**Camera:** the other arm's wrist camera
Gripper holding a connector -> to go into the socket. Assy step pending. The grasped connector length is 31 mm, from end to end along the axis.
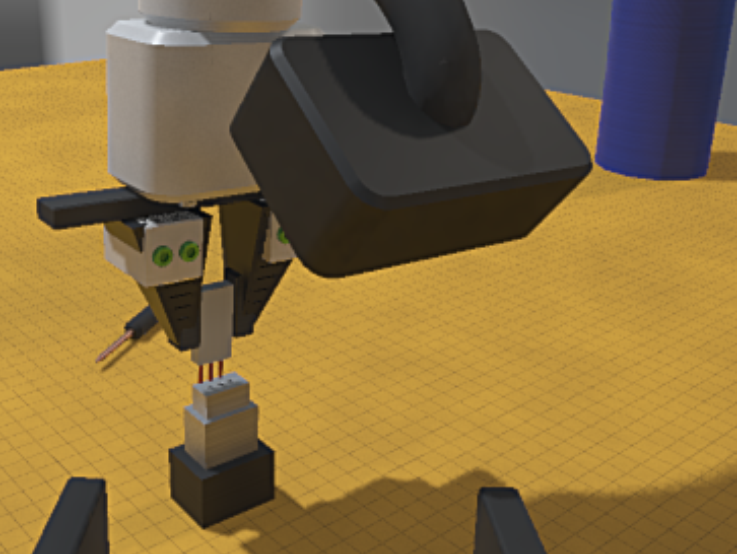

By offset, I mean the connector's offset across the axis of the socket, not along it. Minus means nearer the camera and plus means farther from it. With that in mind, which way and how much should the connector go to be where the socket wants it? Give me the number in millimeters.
+2 mm
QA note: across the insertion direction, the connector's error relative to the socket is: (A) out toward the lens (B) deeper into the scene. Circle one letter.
A
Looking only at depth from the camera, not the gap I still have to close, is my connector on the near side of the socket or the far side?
It's on the near side.
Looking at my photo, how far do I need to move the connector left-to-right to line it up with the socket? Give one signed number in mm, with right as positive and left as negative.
+3 mm
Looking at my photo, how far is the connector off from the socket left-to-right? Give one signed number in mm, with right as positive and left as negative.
-3 mm
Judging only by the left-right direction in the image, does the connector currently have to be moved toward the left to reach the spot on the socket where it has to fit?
No
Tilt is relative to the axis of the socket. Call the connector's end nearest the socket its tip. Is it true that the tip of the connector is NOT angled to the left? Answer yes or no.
no
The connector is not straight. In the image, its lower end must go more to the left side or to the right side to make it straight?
right
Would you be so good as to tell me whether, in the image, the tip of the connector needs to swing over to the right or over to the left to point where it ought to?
It needs to swing 3° over to the right.
